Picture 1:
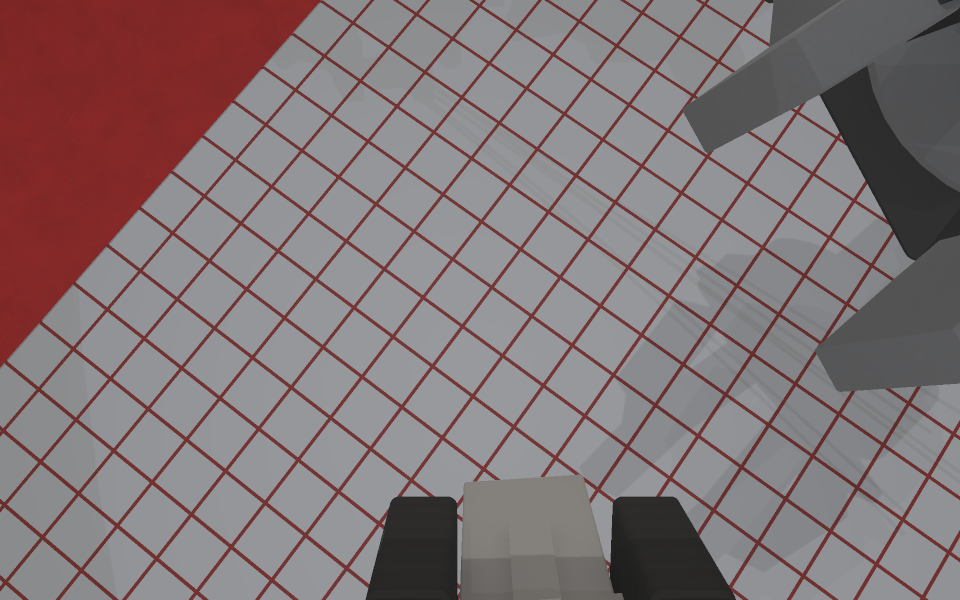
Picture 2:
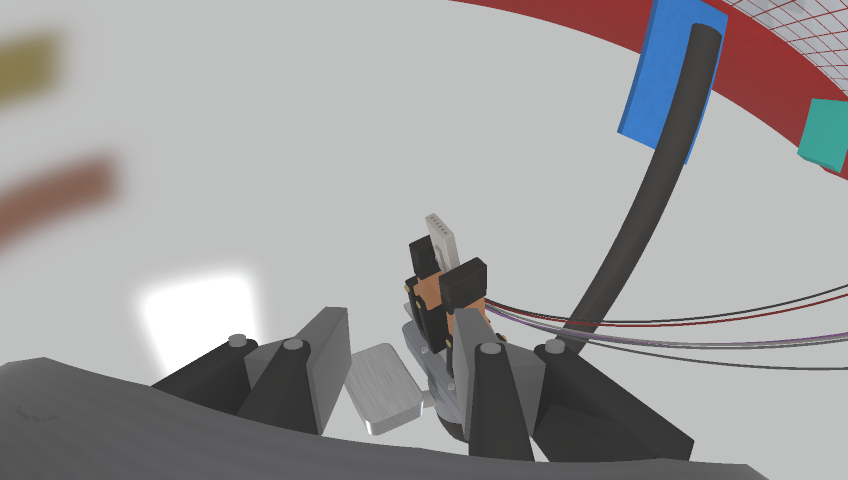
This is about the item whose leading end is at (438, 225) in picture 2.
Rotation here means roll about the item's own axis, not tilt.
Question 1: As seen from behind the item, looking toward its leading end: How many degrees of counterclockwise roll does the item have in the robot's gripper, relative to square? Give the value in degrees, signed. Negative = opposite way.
4.4

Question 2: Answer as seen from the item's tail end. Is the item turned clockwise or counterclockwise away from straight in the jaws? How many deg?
counterclockwise, 4.4 degrees

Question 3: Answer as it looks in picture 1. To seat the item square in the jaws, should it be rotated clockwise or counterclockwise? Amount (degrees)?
clockwise, 4.4 degrees

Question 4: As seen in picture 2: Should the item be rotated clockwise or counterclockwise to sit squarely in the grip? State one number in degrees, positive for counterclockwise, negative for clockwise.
4.4
